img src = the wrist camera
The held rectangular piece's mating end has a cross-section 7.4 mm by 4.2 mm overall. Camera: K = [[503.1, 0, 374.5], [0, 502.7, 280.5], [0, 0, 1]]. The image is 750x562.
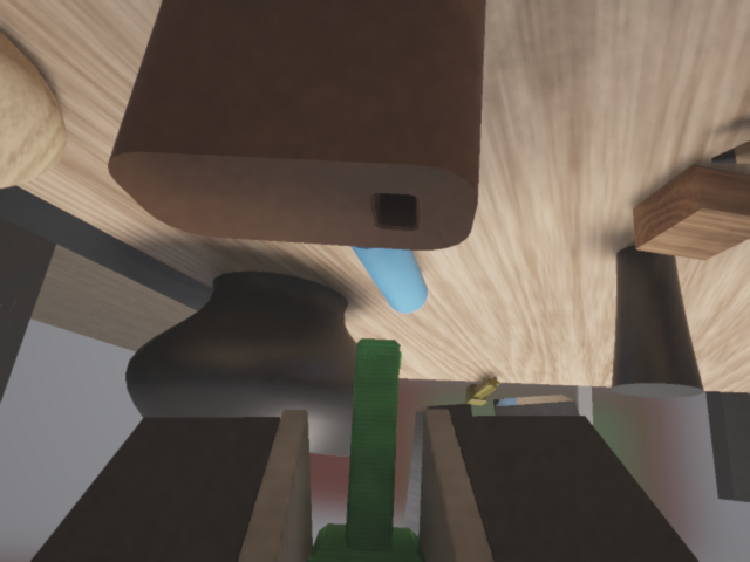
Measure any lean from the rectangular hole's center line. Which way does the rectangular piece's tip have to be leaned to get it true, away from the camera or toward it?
Away

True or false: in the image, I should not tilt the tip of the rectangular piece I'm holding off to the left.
True

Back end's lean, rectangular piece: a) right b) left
a

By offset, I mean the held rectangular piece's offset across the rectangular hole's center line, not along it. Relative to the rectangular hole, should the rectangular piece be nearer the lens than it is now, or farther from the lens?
Nearer
